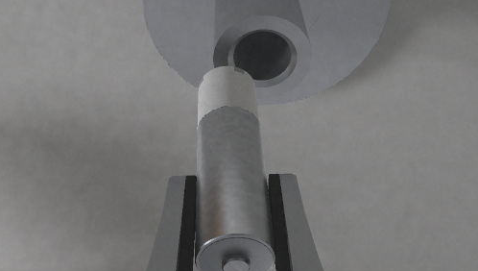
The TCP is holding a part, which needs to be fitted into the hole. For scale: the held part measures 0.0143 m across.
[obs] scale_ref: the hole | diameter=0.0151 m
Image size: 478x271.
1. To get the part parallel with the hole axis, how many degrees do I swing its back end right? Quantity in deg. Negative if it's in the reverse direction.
-1.5
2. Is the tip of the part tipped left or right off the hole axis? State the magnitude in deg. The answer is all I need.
1.5° left
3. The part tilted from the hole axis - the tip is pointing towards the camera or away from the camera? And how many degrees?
1.3° towards
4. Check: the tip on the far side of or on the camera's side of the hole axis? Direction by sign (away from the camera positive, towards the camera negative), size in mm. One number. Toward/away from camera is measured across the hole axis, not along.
+3
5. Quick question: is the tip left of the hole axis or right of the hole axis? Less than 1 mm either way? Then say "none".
left
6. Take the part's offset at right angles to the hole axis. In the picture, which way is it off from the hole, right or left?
left
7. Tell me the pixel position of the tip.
[226, 88]
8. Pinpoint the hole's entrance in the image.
[262, 59]
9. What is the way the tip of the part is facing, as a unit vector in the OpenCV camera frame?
[-0.04, -0.57, 0.82]
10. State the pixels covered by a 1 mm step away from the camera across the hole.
3.2
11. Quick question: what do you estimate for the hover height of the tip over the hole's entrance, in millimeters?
7
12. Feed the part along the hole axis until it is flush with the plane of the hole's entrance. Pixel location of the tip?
[226, 72]
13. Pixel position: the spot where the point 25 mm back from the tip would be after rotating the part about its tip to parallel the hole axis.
[227, 157]
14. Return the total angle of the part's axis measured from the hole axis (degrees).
2.0
